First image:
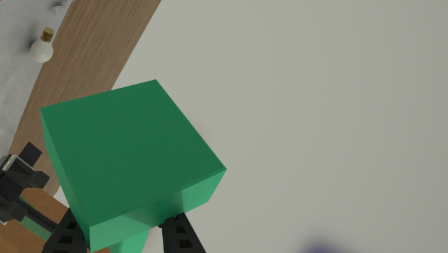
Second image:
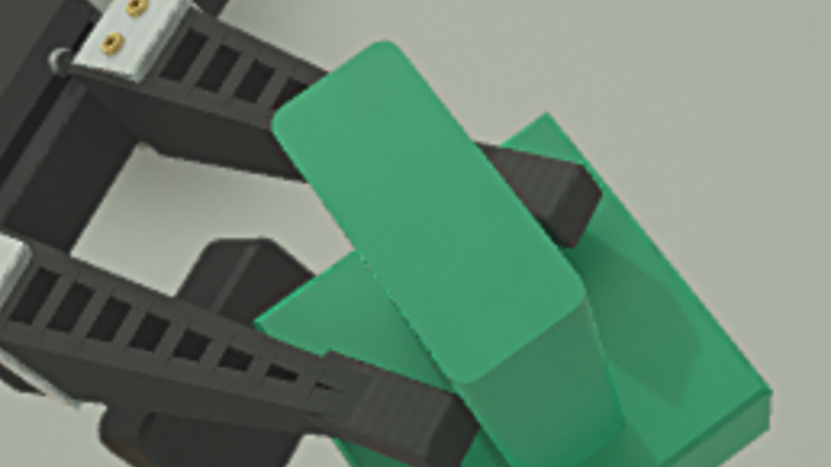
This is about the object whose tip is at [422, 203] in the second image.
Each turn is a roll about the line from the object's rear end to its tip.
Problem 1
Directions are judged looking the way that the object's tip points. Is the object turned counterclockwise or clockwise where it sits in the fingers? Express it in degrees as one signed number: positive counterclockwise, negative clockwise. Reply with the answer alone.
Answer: 28
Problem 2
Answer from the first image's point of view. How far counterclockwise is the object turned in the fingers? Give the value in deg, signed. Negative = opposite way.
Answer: 28
